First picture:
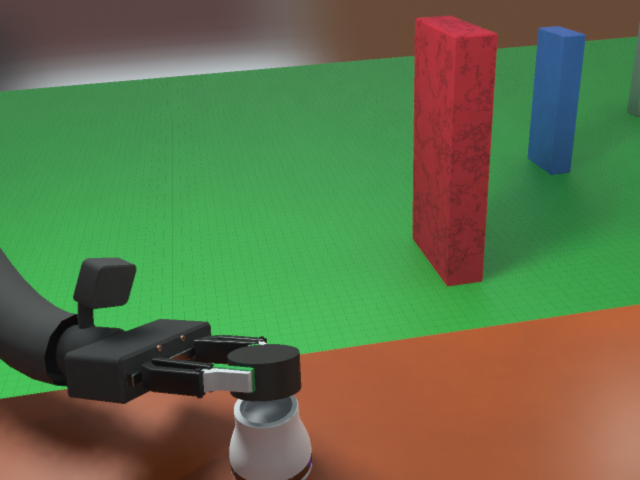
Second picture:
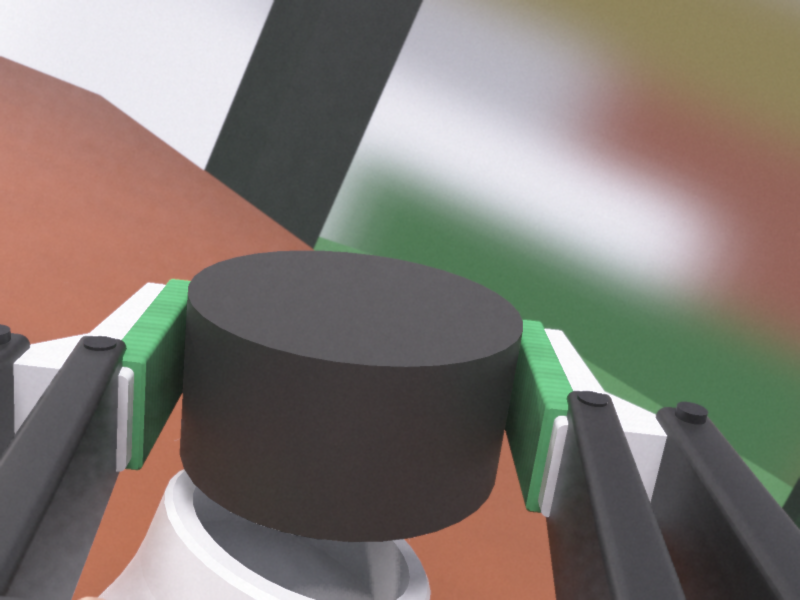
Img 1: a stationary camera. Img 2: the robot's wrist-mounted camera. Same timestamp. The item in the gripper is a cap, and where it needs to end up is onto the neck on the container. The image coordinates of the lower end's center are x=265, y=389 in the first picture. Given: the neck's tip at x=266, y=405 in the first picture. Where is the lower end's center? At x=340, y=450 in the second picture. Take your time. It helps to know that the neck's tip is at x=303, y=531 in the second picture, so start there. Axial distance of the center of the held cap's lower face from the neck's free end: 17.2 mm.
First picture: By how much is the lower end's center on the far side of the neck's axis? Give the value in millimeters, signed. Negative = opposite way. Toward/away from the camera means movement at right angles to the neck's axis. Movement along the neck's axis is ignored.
-0.6
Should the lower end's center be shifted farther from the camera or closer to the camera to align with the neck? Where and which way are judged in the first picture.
farther
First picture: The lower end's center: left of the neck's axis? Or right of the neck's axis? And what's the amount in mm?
right, 1.1 mm
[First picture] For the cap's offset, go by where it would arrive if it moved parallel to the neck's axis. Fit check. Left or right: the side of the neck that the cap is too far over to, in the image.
Right
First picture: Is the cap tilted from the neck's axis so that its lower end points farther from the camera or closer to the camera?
closer
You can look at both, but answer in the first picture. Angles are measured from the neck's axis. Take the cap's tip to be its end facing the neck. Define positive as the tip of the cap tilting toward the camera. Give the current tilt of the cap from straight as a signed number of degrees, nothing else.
19
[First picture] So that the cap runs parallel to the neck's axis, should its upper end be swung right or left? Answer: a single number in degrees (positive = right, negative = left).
-2
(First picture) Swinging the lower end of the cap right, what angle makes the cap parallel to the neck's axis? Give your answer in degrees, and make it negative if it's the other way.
+2
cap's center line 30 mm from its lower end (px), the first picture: x=263, y=353
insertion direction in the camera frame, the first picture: [0.05, 0.90, 0.43]
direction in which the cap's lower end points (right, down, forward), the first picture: [0.05, 0.99, 0.11]
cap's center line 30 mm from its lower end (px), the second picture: x=357, y=300
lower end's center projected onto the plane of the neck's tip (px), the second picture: x=304, y=528
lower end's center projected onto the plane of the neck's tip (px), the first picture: x=267, y=406
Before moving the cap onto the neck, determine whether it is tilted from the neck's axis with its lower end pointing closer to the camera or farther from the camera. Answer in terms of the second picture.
farther
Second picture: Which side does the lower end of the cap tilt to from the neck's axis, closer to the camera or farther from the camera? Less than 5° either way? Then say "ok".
farther
